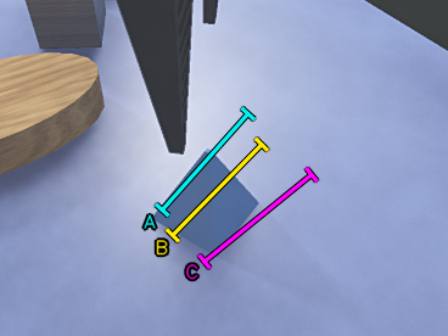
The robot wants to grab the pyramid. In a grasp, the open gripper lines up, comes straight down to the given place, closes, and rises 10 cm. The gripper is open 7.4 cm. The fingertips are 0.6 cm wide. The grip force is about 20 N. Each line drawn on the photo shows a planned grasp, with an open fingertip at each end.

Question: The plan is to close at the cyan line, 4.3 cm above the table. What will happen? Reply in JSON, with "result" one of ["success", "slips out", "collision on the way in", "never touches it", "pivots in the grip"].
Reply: {"result": "success"}
